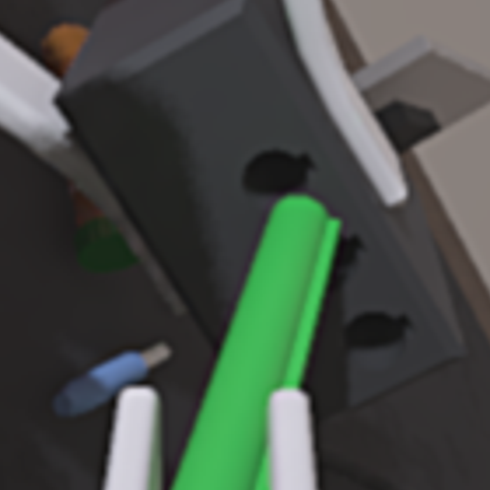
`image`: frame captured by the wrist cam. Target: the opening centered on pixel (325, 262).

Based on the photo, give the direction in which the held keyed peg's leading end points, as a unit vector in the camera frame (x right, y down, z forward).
[0.22, -0.35, 0.91]
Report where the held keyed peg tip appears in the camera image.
(300, 223)
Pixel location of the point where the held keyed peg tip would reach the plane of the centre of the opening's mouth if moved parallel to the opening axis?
(299, 219)
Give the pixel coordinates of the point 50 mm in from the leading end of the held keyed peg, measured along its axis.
(219, 482)
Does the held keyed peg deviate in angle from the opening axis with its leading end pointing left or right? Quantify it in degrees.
Right, 11°
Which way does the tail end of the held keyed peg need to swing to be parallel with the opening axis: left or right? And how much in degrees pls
Right, 11°
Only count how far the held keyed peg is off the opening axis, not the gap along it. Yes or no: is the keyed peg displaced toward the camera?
Yes
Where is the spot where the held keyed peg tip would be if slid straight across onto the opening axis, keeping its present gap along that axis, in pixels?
(325, 266)
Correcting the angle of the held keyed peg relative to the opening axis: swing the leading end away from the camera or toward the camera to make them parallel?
Away
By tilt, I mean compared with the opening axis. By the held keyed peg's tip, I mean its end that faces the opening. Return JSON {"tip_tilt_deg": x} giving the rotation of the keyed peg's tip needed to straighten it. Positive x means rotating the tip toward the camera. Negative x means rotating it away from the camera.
{"tip_tilt_deg": -6}
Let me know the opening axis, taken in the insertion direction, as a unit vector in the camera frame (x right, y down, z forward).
[0.05, -0.25, 0.97]
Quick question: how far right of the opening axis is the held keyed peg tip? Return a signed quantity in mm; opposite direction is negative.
-3.0
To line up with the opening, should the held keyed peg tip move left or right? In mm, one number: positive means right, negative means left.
3.0
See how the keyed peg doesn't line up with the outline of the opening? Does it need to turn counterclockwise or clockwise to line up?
counterclockwise
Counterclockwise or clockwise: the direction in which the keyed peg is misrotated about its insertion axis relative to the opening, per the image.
clockwise
